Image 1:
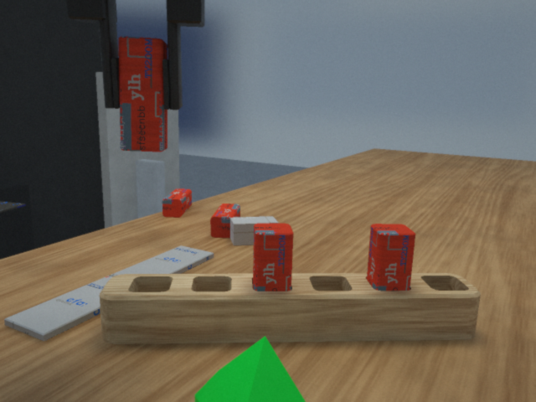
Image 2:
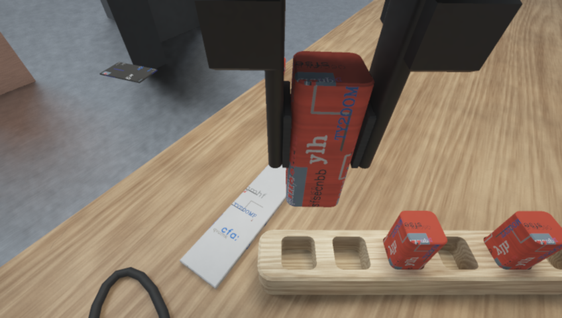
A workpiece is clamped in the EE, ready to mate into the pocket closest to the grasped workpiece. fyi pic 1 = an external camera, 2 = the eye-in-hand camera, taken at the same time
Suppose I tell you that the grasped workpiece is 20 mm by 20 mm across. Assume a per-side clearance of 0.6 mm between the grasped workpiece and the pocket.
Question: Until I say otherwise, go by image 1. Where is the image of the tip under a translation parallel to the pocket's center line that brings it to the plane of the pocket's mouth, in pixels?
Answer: (149, 288)

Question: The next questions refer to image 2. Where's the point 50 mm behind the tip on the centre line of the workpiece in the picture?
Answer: (331, 67)

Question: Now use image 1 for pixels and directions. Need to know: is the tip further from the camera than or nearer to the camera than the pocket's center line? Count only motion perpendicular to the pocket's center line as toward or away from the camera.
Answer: nearer

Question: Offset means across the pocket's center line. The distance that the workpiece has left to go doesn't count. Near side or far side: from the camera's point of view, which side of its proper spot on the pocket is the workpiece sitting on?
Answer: Near side

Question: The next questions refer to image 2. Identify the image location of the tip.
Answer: (310, 187)

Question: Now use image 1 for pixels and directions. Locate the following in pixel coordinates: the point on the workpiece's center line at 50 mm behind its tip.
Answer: (143, 41)

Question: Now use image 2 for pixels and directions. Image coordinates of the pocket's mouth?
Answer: (298, 252)

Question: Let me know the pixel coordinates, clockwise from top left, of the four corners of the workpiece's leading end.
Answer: (286, 170), (330, 170), (337, 207), (287, 206)

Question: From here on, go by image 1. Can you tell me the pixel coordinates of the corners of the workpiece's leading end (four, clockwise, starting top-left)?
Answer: (120, 150), (129, 147), (167, 148), (161, 152)

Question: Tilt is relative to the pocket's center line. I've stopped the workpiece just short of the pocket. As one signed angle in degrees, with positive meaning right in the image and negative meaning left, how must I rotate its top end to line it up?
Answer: -2°

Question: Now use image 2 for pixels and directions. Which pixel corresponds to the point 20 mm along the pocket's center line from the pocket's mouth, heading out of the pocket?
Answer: (300, 236)

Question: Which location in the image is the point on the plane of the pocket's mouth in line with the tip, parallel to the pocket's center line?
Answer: (299, 262)

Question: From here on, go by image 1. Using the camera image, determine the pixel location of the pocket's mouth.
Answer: (151, 283)

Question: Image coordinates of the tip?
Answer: (144, 149)

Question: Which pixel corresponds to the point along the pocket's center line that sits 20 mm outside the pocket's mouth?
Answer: (150, 248)

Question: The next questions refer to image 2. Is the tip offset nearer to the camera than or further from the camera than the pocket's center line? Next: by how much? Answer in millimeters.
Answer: nearer, 6.3 mm

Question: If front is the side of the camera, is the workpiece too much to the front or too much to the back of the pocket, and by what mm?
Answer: Too much to the front, 6.3 mm.
